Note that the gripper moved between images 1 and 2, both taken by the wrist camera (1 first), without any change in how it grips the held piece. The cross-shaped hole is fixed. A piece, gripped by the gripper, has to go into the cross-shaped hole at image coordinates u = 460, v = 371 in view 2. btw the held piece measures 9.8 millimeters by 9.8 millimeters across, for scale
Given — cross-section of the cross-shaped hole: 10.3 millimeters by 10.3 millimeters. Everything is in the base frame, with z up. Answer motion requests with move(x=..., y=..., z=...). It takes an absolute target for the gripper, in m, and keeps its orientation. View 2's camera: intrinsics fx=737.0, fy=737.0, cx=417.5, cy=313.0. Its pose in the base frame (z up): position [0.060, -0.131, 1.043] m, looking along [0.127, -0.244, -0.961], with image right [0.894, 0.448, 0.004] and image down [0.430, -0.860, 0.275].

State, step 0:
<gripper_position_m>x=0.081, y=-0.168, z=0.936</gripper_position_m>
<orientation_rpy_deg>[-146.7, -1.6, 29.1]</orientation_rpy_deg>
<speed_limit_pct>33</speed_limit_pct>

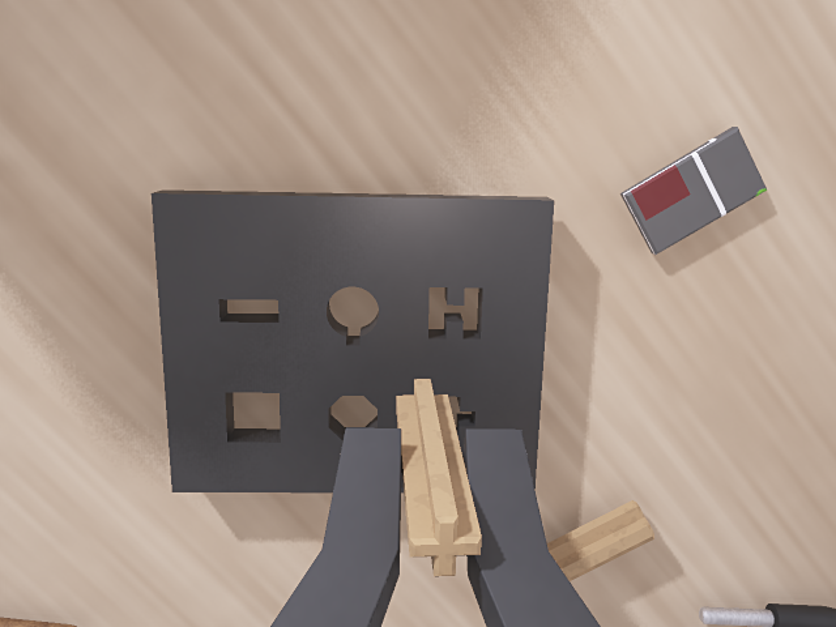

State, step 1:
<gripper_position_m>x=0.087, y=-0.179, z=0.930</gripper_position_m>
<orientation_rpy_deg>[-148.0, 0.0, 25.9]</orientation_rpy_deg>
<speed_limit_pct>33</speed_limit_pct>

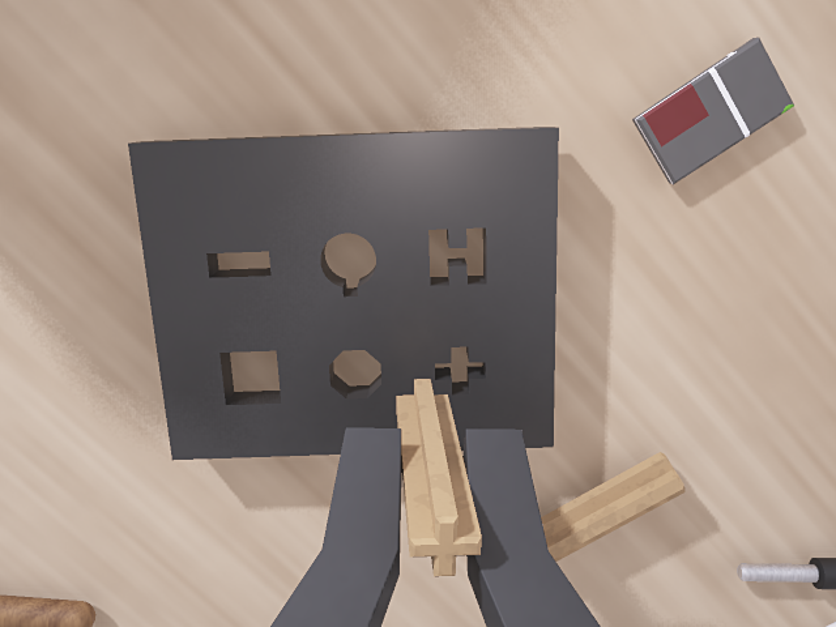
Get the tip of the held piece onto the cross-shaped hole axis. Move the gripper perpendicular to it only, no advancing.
move(x=0.093, y=-0.173, z=0.930)
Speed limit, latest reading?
33%
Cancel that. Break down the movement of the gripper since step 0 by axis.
x=0.006, y=-0.011, z=-0.006
